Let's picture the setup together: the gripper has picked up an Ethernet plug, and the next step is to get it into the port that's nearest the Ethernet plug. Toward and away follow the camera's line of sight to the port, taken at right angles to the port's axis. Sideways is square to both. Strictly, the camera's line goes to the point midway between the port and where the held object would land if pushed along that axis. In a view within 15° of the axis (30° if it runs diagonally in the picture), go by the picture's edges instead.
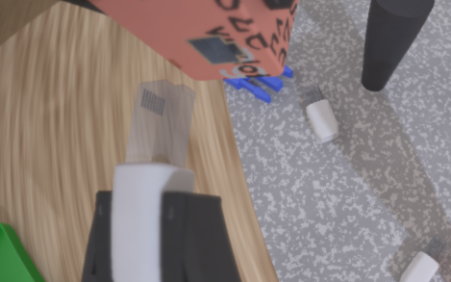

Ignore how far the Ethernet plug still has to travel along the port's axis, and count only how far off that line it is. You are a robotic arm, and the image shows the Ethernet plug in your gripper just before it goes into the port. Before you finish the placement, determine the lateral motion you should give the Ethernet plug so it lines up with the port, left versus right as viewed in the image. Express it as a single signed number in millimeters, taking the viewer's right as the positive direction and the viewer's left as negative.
+8.1 mm
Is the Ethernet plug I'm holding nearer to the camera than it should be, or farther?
It's nearer than it should be.
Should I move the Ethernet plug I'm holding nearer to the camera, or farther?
I should move it farther.
